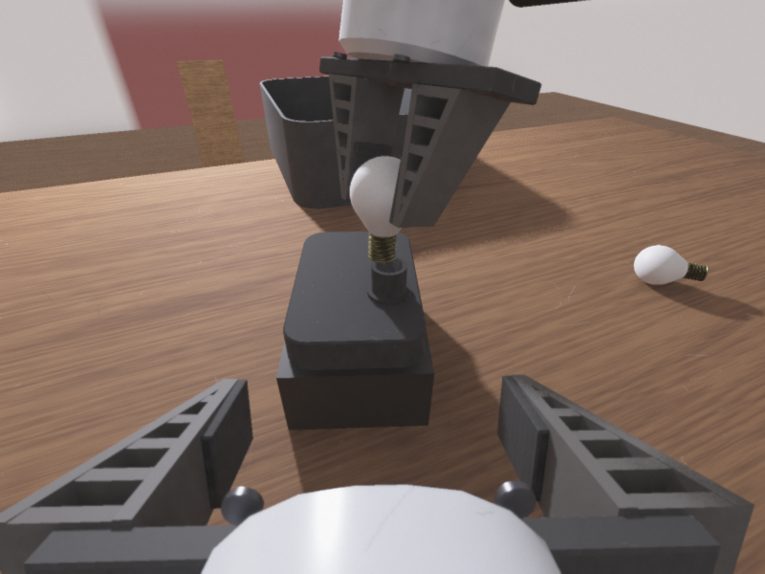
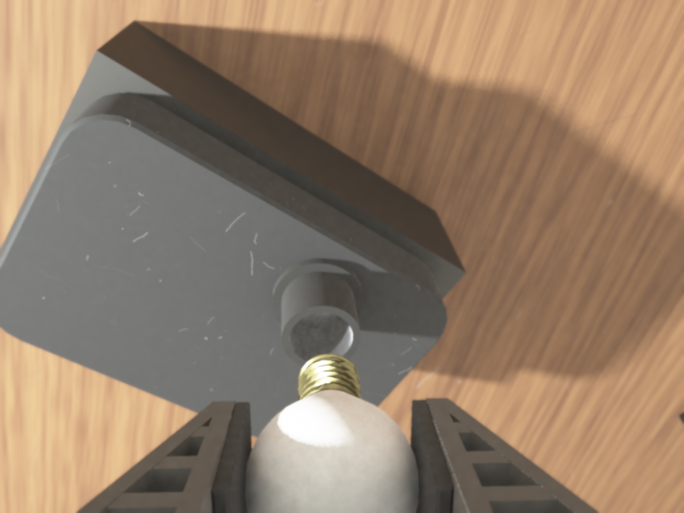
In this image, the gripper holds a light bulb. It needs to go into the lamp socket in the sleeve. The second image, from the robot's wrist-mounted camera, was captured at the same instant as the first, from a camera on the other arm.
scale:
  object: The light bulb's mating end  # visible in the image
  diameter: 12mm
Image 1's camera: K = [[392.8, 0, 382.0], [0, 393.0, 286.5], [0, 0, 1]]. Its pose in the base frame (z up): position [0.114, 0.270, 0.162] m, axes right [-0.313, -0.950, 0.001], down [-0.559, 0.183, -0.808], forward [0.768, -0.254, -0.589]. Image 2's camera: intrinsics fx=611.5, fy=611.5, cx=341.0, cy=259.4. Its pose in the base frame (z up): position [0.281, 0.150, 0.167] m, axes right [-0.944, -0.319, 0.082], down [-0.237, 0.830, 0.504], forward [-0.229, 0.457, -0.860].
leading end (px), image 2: (328, 377)
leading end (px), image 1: (381, 257)
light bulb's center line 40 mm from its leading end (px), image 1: (386, 161)
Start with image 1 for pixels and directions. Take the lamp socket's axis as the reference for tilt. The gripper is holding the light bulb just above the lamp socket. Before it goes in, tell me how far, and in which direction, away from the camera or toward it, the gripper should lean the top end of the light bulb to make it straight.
5 degrees, toward the camera
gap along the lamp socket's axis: 6.2 mm
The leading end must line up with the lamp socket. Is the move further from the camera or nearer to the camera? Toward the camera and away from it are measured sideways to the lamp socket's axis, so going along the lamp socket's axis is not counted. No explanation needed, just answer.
further
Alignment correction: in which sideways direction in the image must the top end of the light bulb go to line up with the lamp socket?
Left
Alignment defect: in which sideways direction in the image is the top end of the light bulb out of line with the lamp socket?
Right
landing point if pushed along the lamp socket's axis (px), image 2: (327, 357)
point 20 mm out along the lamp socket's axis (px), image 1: (389, 223)
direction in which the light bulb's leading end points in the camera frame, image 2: [-0.04, -0.43, 0.90]
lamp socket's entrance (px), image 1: (389, 264)
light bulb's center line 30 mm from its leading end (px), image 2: (332, 493)
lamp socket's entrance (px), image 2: (321, 338)
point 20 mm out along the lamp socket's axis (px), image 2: (327, 408)
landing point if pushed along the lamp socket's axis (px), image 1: (381, 269)
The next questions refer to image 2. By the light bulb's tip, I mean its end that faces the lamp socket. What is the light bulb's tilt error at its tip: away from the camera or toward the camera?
The tip is off by 5° away from the camera.
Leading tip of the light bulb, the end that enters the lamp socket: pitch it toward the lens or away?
Toward the lens
